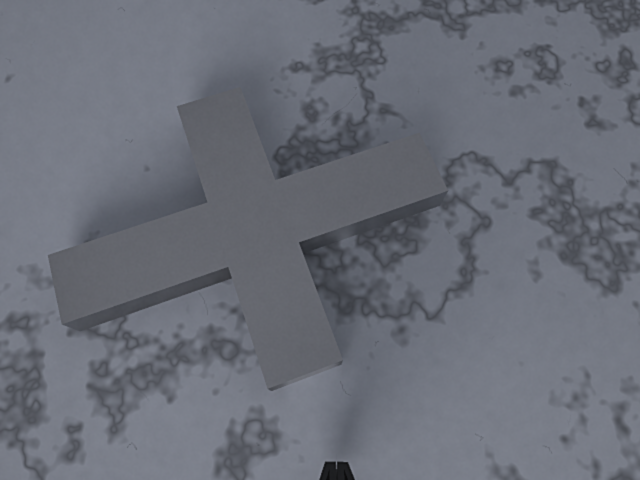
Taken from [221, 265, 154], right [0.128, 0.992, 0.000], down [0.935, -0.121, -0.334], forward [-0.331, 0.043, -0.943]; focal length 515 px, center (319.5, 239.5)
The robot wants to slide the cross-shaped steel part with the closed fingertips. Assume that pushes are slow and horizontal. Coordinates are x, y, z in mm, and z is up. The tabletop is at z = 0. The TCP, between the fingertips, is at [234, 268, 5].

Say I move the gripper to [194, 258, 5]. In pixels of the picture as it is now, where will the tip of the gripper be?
[284, 325]

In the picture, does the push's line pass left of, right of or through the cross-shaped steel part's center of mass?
Through it

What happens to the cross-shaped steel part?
It slides along with almost no turn.
